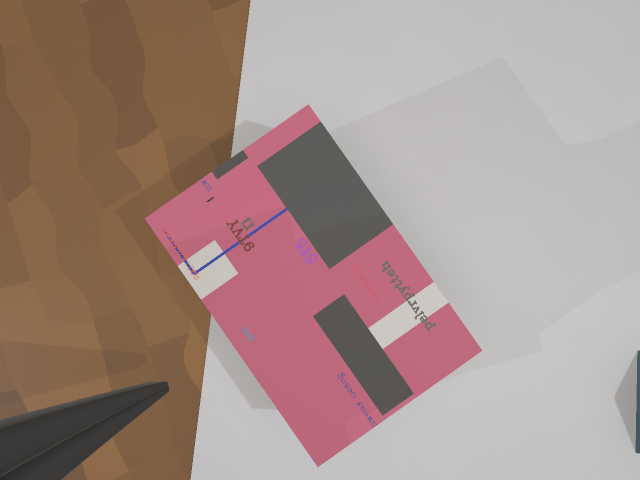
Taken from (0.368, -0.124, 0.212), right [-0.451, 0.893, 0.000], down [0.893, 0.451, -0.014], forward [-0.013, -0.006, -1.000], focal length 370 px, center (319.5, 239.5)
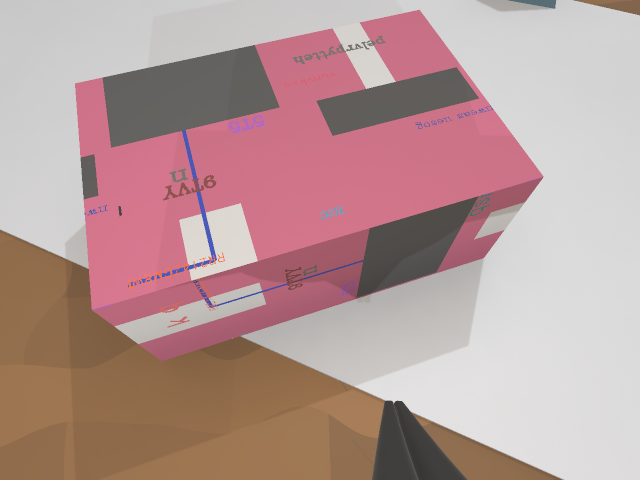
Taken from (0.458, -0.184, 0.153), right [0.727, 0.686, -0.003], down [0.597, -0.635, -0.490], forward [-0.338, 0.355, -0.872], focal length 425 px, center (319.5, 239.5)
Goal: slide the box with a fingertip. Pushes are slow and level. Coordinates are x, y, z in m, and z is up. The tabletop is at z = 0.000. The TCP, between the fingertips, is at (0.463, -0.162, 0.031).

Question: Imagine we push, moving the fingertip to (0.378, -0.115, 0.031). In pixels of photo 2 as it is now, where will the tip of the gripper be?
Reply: (291, 156)

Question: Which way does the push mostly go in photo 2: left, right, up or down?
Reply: up

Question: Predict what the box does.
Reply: It slides along with almost no turn.

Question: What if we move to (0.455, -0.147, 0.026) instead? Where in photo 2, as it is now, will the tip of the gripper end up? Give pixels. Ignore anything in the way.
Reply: (400, 367)

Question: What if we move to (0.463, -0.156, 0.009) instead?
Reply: (394, 417)
